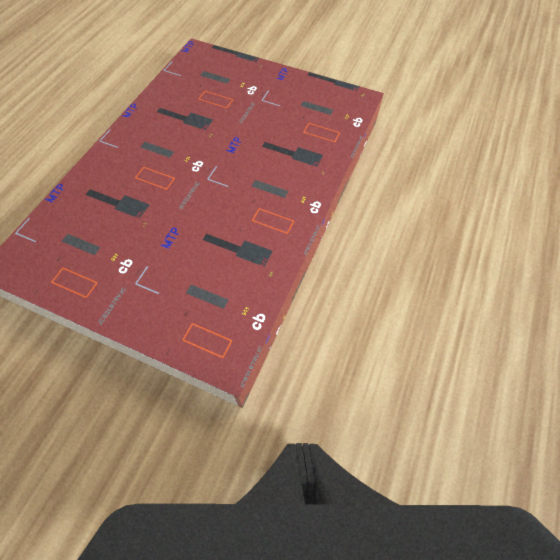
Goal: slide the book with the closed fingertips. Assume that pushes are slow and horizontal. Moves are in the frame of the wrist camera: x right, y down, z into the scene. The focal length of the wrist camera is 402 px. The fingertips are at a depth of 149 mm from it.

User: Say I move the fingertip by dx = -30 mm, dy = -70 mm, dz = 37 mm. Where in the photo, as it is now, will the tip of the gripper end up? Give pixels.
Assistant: [232, 274]

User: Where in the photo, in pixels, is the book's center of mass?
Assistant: [211, 185]

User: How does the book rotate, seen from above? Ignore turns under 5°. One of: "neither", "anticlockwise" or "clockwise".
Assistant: clockwise

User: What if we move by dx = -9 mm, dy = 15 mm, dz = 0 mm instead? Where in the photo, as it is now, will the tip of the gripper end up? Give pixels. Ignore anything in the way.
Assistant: [277, 502]
